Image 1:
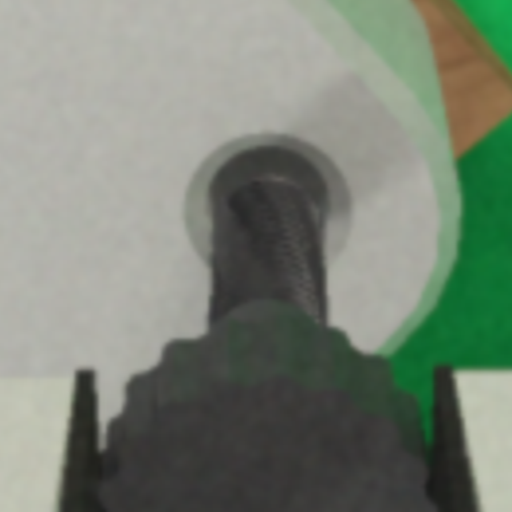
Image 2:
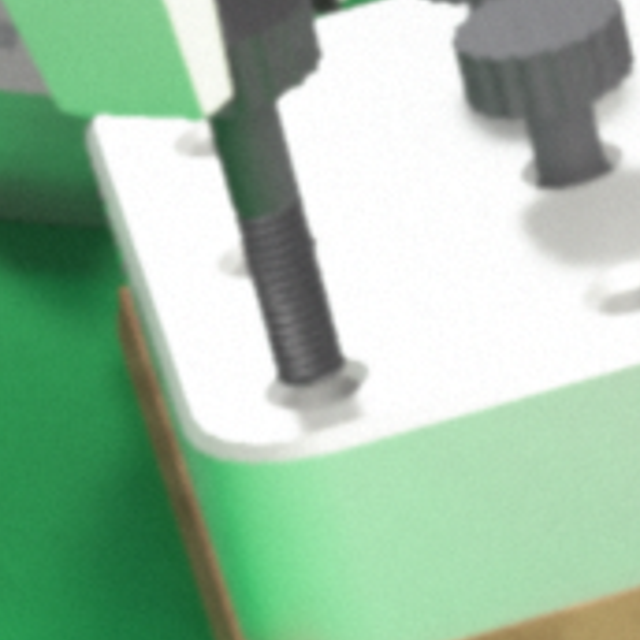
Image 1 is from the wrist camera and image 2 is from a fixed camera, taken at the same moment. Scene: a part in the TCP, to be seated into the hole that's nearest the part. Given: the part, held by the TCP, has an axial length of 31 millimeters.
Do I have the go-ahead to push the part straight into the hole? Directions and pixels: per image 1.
Yes. It's lined up and straight, so slide it straight in.
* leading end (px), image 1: (268, 225)
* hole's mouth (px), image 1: (268, 213)
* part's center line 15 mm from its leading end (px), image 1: (268, 354)
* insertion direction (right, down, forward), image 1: [-0.06, -0.58, 0.81]
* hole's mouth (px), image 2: (316, 383)
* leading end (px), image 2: (311, 370)
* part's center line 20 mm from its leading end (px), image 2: (250, 143)
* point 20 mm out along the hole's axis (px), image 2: (255, 157)
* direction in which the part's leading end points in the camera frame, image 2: [0.23, 0.85, 0.48]
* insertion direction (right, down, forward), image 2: [0.24, 0.84, 0.48]
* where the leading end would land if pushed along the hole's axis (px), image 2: (315, 383)
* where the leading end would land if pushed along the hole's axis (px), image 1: (268, 216)
